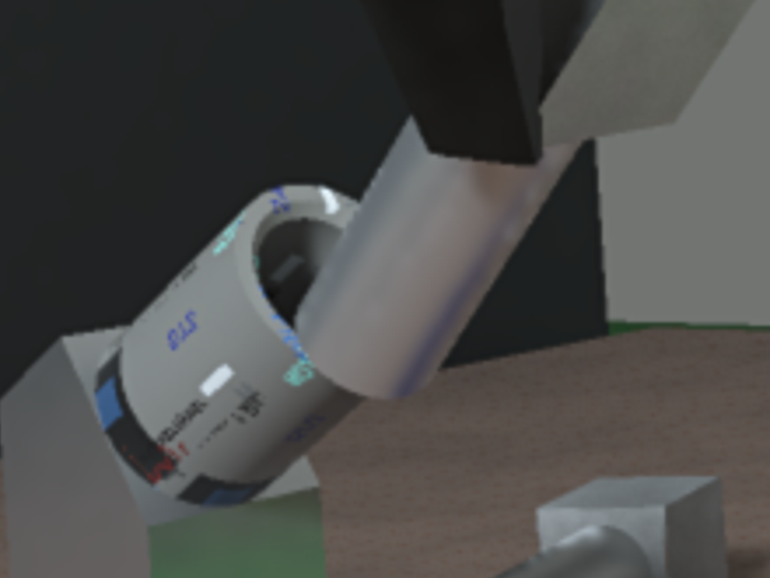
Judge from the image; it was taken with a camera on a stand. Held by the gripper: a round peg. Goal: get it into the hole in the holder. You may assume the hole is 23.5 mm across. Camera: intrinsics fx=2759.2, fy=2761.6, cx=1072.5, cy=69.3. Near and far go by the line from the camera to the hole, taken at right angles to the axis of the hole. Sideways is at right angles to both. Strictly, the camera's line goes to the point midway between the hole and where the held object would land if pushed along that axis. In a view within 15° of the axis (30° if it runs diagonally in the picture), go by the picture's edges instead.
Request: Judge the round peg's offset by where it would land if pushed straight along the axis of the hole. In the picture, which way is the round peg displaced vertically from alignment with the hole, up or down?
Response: Down
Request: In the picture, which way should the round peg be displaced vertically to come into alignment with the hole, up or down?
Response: Up
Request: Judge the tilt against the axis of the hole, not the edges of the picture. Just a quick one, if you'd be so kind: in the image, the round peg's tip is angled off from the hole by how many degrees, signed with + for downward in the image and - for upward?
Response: +12°
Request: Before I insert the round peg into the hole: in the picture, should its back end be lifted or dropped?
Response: Dropped
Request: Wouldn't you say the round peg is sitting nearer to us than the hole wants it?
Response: Yes
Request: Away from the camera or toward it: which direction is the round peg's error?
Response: Toward the camera.
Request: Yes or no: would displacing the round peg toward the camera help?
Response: No
